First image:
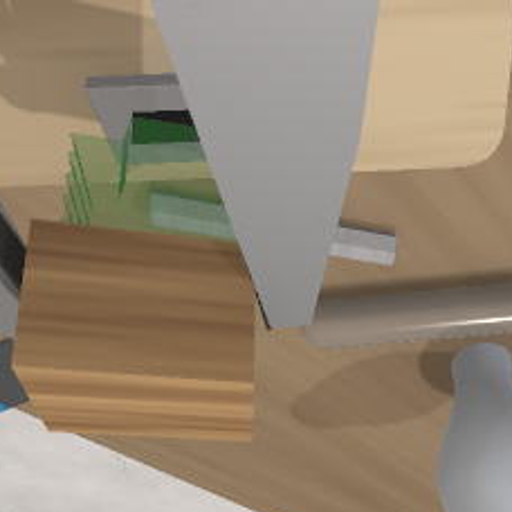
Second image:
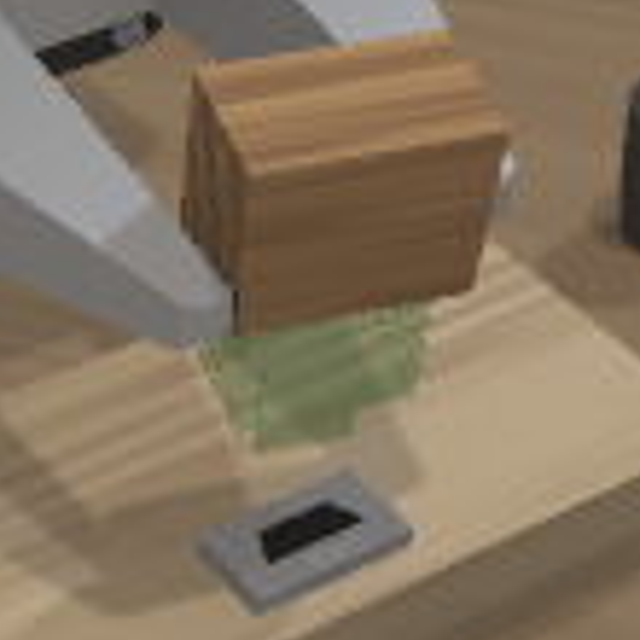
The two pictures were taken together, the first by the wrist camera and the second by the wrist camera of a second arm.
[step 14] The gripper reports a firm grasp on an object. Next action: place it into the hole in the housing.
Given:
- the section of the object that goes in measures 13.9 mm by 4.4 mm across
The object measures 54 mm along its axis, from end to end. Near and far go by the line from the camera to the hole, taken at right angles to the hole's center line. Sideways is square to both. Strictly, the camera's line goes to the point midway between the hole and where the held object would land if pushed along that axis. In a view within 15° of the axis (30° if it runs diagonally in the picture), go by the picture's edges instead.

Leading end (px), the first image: x=164, y=132
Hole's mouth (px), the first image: x=168, y=127
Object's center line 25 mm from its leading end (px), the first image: x=156, y=250
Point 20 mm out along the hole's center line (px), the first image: x=157, y=200
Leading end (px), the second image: x=296, y=434
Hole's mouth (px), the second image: x=305, y=529
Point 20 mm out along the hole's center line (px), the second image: x=310, y=412
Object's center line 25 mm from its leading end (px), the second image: x=319, y=292
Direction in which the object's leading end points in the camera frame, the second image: [-0.06, 0.57, 0.82]
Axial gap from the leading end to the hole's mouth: 10.9 mm
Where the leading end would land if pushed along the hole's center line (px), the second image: x=294, y=496
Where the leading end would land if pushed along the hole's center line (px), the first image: x=170, y=92

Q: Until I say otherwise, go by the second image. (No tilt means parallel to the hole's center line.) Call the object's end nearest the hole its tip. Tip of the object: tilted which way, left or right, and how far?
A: 5° to the left

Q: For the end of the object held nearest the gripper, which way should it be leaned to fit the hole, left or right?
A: left

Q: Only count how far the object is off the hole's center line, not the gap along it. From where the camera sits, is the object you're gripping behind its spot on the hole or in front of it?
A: Behind

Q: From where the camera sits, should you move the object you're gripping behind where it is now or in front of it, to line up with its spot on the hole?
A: In front

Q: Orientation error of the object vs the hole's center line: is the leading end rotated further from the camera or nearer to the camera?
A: Further

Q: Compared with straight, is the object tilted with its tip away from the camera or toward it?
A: It's tilted with its tip away from the camera.

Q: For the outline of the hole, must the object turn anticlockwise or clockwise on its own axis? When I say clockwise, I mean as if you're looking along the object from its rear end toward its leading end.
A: Anticlockwise

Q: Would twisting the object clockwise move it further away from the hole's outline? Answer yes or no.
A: Yes

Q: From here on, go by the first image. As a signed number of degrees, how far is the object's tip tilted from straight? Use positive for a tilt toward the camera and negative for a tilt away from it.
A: +7°

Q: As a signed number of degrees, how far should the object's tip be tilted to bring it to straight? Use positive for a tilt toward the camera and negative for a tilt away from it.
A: -7°
